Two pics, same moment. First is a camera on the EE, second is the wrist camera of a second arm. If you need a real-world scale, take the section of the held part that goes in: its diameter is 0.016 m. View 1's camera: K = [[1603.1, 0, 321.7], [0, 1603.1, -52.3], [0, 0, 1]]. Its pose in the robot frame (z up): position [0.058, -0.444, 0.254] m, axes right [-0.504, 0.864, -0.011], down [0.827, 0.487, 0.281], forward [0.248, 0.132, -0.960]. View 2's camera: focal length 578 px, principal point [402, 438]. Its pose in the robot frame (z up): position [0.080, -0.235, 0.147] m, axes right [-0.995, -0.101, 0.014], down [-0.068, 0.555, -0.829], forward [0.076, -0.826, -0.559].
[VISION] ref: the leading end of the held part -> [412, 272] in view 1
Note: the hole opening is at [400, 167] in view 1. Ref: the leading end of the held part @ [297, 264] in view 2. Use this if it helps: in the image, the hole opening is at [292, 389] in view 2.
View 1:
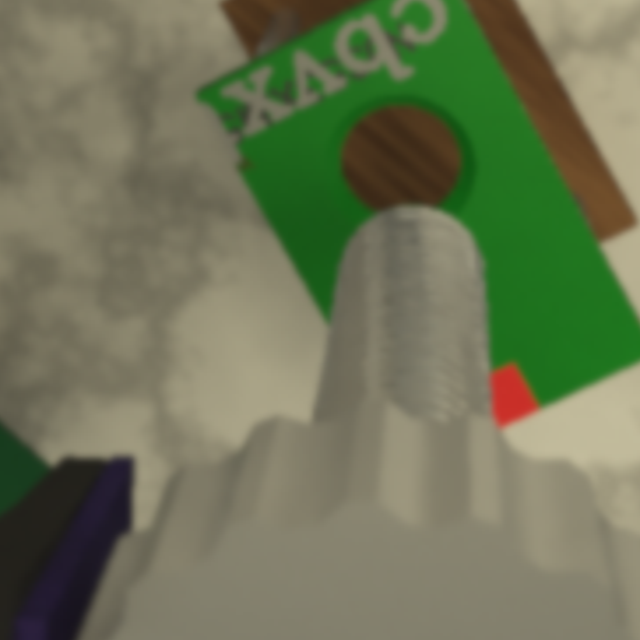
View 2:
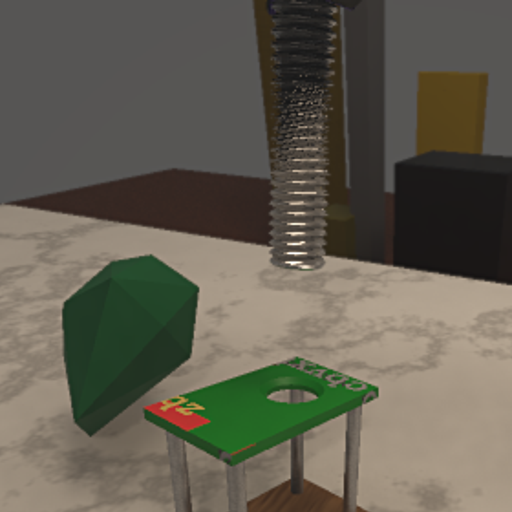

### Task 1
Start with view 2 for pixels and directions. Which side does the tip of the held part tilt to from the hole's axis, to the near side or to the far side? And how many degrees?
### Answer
Near side, 1°
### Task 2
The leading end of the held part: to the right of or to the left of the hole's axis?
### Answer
Right
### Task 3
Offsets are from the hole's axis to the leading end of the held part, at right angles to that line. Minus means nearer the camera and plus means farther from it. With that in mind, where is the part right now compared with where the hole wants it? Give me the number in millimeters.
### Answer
-1.9 mm
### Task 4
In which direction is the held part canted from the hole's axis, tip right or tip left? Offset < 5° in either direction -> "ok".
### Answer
ok
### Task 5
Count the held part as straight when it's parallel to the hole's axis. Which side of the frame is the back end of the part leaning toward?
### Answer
Right
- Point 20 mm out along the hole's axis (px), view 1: [396, 219]
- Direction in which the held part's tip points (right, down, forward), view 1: [0.08, -0.14, 0.99]
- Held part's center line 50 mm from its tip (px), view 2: [303, 56]
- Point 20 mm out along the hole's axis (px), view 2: [291, 328]
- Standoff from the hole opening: 39.5 mm
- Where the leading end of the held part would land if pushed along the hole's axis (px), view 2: [297, 391]
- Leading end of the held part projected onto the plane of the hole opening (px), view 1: [416, 160]
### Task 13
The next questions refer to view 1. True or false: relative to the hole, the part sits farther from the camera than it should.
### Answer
False
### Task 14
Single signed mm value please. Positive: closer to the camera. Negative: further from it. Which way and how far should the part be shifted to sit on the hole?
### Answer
-1.1
